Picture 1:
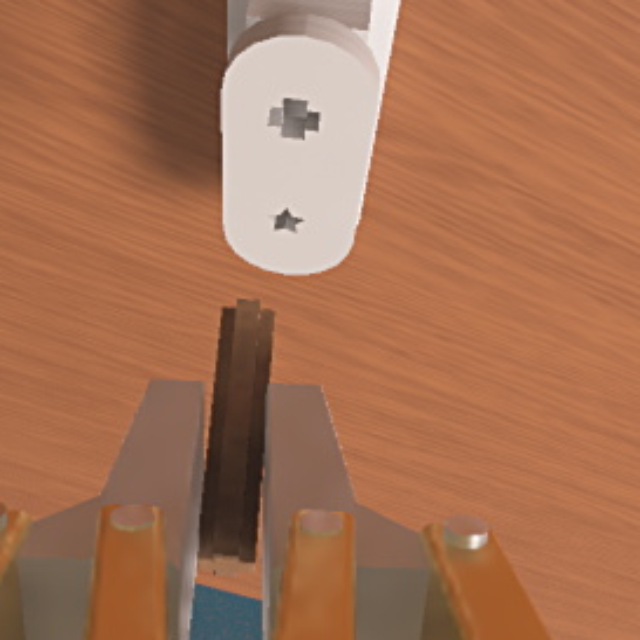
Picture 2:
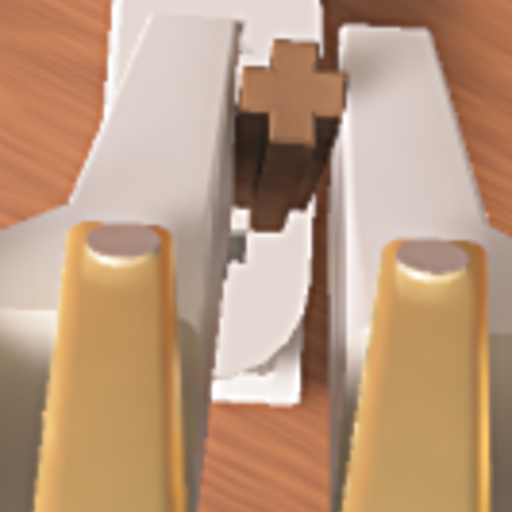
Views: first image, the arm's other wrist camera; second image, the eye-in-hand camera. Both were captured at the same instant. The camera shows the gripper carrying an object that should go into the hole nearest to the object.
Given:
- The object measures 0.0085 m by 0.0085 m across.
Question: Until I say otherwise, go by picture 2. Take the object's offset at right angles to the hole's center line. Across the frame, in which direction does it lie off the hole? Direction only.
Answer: right

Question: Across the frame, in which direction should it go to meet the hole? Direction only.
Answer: left

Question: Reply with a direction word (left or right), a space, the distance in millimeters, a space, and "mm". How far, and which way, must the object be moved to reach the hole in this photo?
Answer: left 2.5 mm

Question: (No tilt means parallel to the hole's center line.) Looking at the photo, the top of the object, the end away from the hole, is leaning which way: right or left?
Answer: left

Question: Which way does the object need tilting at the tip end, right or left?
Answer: Left
